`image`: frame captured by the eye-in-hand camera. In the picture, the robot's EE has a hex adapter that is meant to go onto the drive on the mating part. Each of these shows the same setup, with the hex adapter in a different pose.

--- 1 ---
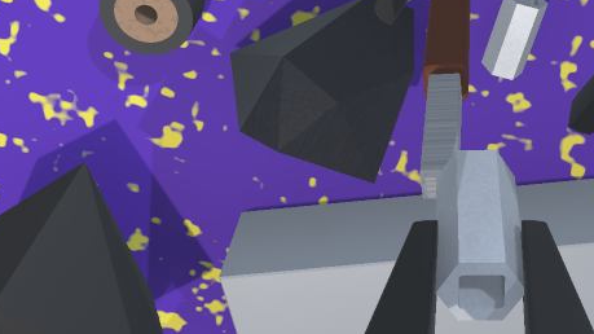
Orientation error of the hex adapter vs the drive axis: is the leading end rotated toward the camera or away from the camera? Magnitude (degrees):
Toward, 2°
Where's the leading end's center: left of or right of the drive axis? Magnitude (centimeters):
Right, 0.6 cm

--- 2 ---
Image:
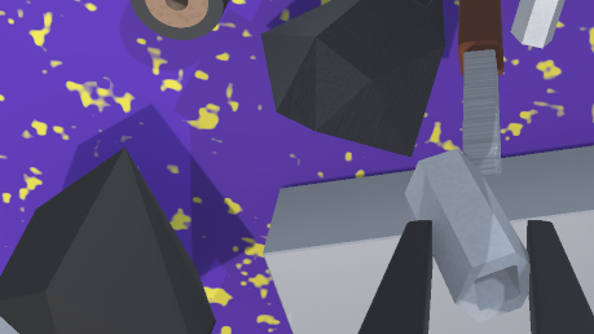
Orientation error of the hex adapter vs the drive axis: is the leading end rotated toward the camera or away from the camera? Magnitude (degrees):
Away, 1°
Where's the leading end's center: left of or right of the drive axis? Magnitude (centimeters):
Left, 0.7 cm

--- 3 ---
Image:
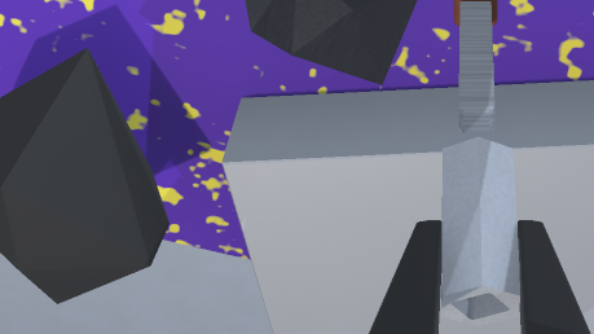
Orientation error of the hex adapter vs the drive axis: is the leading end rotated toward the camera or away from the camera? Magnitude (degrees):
Toward, 11°
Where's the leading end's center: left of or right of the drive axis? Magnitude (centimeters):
0.0 cm

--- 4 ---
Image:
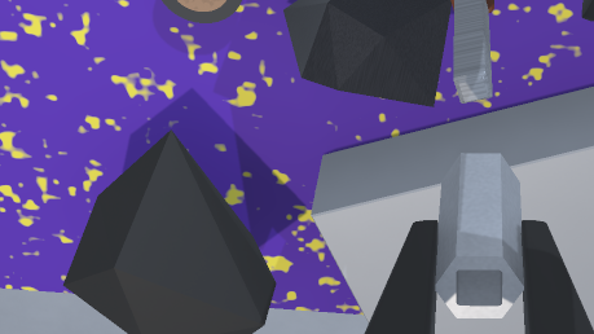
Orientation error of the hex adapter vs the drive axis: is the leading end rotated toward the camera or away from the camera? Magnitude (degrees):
Away, 6°
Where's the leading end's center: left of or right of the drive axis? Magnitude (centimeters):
Right, 0.1 cm

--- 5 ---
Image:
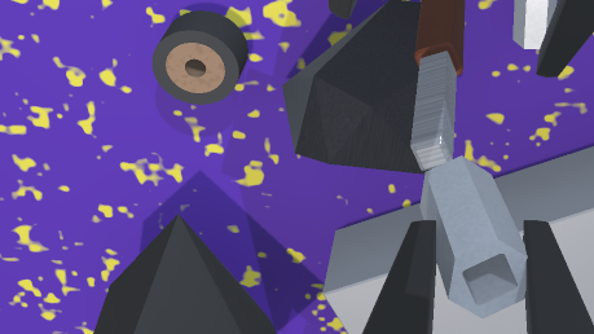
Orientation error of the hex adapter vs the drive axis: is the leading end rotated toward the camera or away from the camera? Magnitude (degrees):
Away, 9°
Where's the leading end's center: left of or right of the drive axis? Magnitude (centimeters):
Right, 0.5 cm

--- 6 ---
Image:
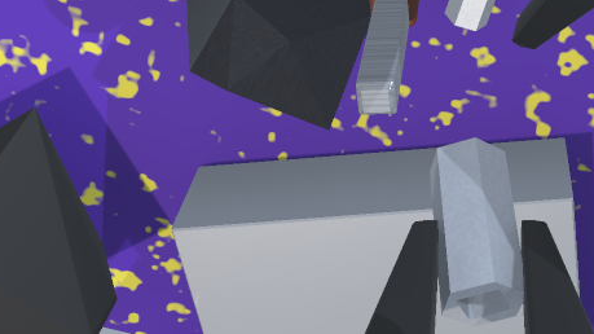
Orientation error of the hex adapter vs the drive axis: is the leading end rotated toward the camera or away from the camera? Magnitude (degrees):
Toward, 17°
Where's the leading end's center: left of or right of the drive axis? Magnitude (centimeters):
Right, 1.6 cm

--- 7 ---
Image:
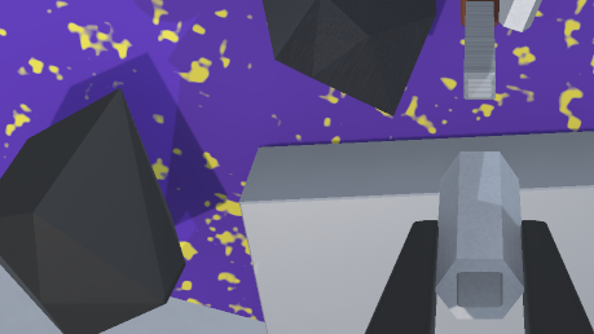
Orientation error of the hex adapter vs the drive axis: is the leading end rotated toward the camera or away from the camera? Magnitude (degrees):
0°
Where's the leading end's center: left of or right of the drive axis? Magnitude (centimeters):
0.0 cm

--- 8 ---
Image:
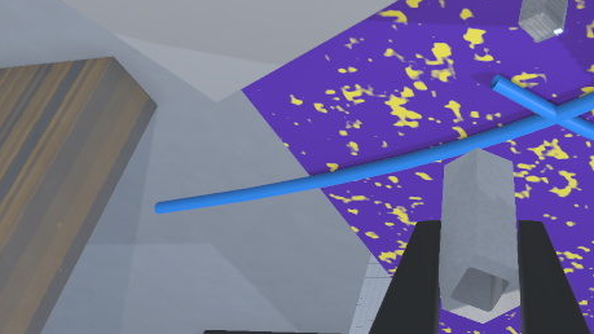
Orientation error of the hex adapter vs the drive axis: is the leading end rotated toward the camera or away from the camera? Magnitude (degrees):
Away, 22°
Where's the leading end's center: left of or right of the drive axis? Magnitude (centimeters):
Left, 0.6 cm
